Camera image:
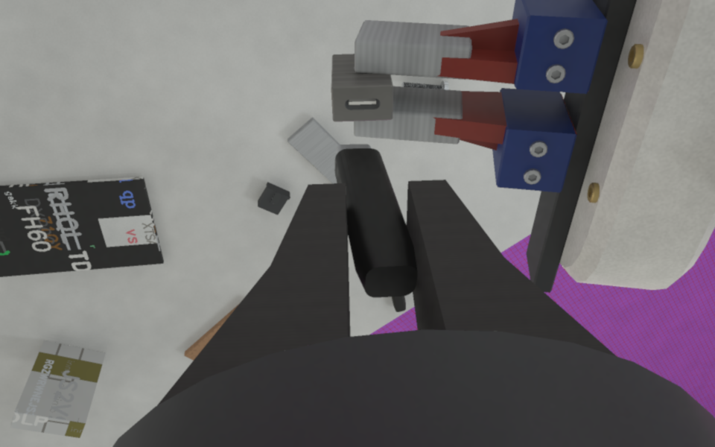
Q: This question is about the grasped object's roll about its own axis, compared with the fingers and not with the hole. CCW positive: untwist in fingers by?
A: +5°

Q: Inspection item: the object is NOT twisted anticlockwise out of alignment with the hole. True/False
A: True

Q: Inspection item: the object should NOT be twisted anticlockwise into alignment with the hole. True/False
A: False

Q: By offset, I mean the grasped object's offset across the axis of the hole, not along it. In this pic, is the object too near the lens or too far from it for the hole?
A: Too far

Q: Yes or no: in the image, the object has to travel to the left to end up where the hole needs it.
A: No

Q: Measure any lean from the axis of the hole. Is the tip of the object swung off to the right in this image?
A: No.

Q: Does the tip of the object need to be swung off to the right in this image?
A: Yes.

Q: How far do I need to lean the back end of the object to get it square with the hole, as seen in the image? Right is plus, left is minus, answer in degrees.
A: -6°
